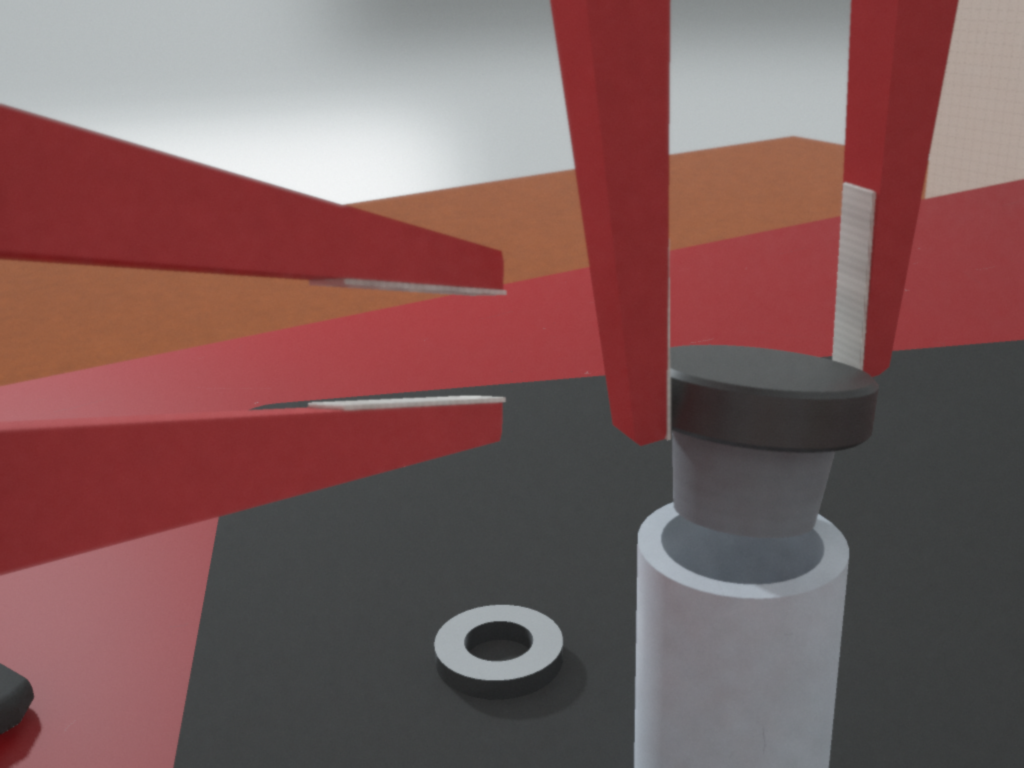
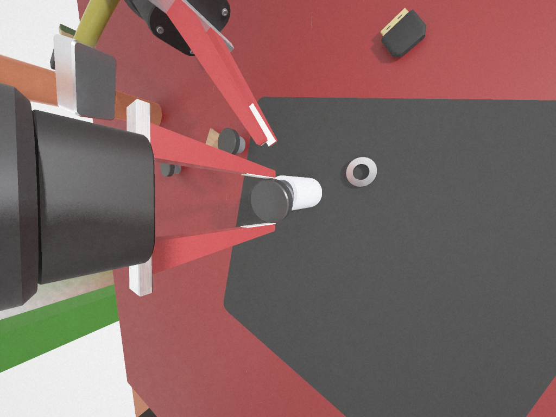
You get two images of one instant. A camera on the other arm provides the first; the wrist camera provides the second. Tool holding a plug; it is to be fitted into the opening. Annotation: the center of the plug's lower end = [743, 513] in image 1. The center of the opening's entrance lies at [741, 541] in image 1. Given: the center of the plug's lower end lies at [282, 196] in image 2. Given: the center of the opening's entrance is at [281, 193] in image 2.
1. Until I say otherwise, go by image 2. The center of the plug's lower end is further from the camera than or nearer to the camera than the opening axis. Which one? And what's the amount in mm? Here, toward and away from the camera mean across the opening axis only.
3.2 mm nearer

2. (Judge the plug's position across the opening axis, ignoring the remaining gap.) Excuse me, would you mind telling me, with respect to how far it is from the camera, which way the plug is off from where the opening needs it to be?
Too near the camera

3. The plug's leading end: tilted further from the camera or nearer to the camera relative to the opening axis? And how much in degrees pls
6 degrees further

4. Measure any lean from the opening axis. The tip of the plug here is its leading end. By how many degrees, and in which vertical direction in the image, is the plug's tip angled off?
9° up

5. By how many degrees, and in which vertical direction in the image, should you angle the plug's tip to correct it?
9° down

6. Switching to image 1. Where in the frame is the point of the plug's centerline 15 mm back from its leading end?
[753, 432]

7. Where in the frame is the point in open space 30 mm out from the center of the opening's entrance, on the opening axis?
[750, 384]

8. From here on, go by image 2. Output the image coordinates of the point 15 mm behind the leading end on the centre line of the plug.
[274, 199]

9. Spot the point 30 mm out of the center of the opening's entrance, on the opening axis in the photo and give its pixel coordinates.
[262, 194]

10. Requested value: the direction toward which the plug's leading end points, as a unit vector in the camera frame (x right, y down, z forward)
[0.48, -0.24, 0.84]

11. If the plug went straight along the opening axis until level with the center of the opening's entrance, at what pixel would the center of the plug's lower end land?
[284, 196]

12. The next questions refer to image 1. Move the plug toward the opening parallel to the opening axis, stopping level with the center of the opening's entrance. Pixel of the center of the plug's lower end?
[742, 530]
